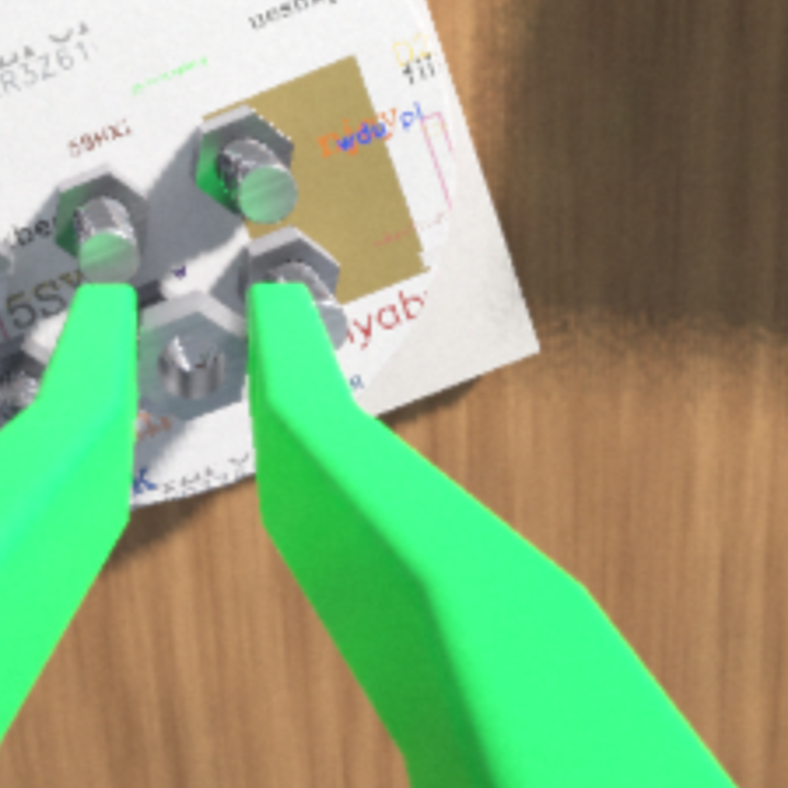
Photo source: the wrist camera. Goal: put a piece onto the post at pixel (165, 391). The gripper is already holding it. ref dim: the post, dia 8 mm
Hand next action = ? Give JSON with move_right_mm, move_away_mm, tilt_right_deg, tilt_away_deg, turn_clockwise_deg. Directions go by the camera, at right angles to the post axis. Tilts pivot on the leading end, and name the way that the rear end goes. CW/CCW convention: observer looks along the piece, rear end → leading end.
{"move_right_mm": -4.9, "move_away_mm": 7.7, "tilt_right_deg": 8, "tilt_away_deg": -3, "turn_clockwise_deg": 0}
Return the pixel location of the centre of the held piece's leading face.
[191, 341]
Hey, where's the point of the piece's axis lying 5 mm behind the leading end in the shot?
[191, 360]
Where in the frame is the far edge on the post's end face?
[172, 417]
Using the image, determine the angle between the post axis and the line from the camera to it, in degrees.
25°
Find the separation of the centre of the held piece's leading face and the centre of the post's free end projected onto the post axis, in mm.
4.5 mm
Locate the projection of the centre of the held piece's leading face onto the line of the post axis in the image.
[169, 407]
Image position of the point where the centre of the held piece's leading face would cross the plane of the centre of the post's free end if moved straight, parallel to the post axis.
[186, 328]
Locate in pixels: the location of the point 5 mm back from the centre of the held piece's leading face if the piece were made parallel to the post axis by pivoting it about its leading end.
[196, 357]
